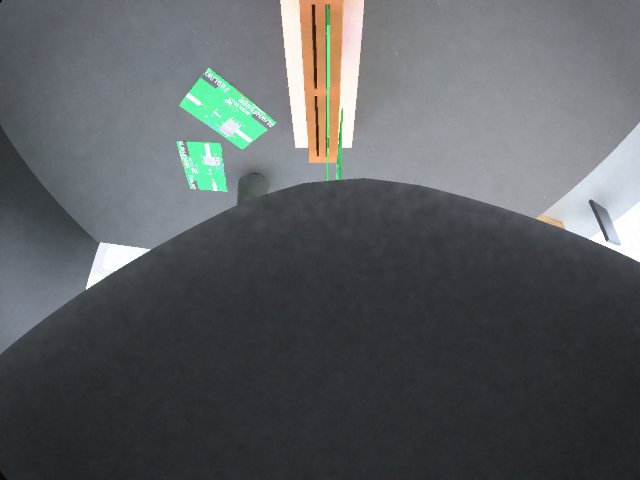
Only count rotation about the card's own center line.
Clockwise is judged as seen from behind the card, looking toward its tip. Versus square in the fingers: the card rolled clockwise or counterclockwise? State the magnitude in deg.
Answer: clockwise, 2°
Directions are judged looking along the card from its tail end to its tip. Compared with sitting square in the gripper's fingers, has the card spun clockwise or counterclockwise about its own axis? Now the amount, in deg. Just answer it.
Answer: clockwise, 2°
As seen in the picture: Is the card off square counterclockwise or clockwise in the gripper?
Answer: clockwise
